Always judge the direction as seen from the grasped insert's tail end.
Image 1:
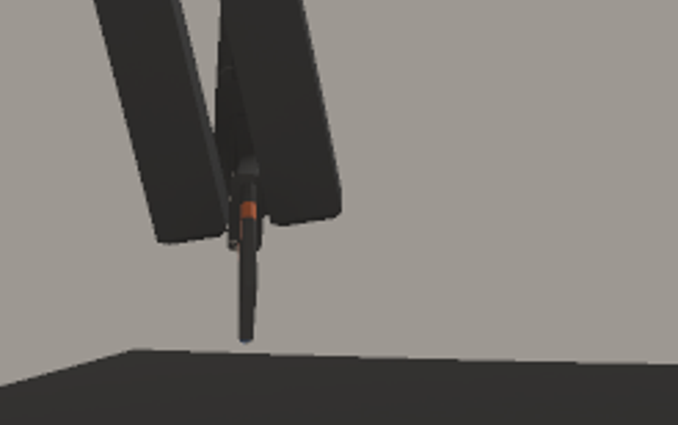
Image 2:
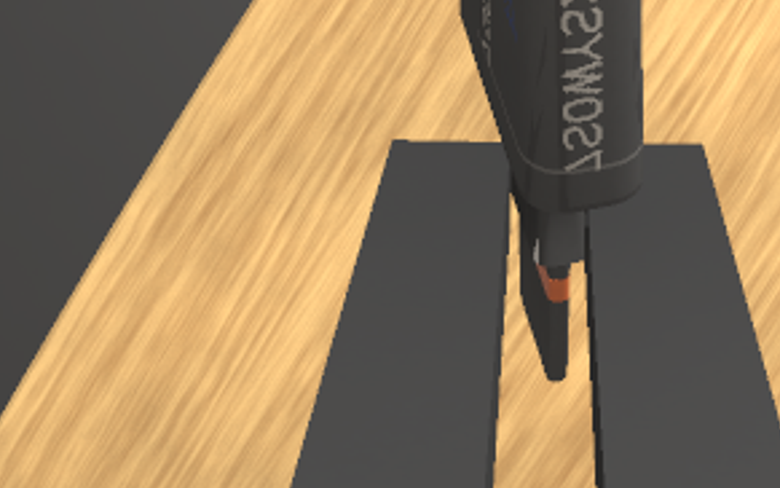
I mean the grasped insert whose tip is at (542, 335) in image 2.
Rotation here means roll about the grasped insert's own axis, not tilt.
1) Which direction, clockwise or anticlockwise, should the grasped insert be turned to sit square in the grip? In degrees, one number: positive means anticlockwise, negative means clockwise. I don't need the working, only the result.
-15
